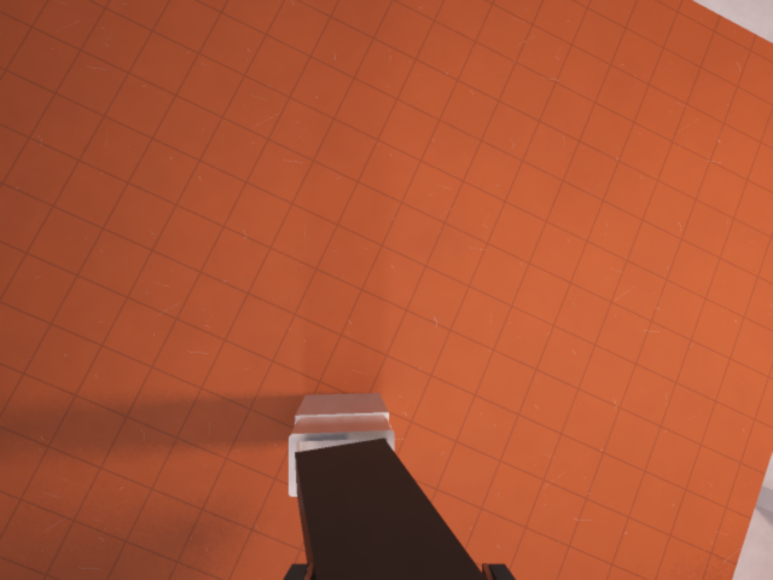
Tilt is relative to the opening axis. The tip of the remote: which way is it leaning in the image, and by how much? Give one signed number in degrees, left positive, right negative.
11°
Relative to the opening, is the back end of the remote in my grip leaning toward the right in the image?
Yes
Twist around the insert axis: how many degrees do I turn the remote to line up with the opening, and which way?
3°, clockwise
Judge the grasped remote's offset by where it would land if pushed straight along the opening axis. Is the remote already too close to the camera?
Yes
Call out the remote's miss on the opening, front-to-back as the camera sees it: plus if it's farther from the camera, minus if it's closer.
-3.5 mm
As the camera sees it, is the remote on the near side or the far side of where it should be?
the near side
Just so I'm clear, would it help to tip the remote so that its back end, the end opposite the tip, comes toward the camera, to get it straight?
Yes
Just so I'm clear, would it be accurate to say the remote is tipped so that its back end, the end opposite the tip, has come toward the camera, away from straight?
No
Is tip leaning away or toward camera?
toward
